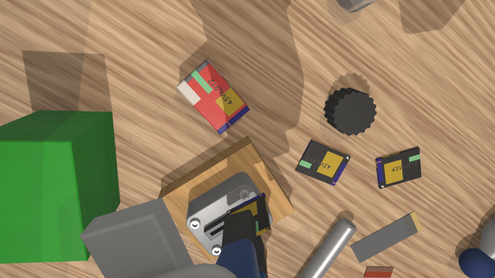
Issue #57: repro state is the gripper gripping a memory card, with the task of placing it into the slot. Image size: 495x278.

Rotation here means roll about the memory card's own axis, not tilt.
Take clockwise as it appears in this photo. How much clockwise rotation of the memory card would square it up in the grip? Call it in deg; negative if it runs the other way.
12
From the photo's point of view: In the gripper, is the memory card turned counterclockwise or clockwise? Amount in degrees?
counterclockwise, 12°
